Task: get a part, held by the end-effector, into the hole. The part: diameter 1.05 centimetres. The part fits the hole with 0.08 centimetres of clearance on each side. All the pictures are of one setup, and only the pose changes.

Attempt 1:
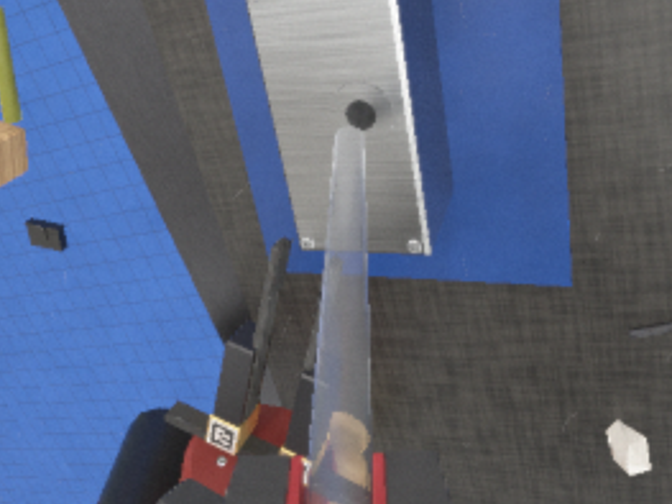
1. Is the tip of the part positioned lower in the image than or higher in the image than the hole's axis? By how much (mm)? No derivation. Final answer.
lower, 3.6 mm
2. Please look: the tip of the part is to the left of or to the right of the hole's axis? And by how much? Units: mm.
right, 0.2 mm
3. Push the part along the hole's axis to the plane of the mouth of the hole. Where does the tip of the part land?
[361, 124]
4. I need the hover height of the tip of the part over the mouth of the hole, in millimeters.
13.7 mm

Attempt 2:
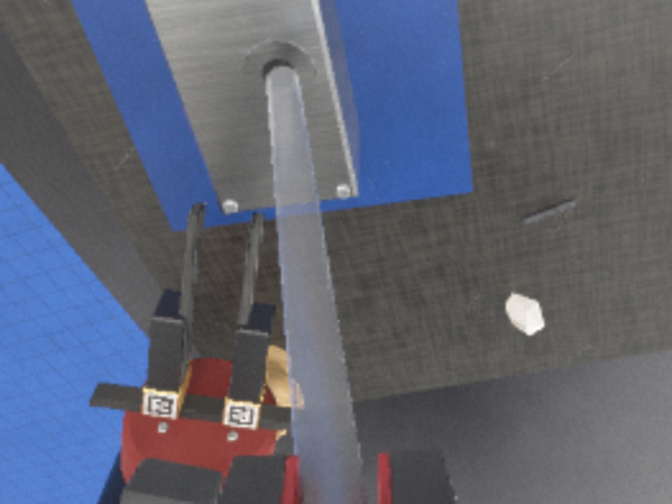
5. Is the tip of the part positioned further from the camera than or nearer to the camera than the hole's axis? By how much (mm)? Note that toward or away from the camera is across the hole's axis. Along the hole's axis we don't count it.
nearer, 4.8 mm
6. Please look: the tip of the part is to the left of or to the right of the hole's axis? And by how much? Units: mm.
right, 1.7 mm
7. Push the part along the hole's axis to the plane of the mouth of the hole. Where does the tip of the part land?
[286, 63]
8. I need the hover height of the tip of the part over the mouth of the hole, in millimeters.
12.4 mm

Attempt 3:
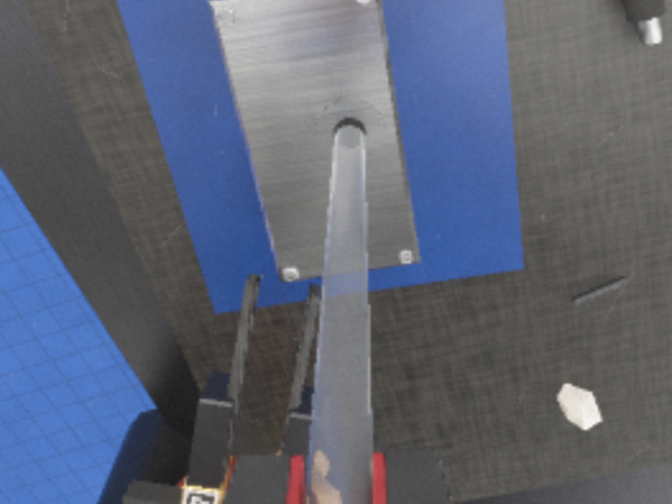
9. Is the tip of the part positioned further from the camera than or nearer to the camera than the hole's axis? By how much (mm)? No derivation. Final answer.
0.0 mm
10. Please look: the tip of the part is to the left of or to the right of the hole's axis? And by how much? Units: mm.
0.0 mm
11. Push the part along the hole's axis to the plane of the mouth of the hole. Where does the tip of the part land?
[349, 133]
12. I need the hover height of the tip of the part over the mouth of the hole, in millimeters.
5.5 mm
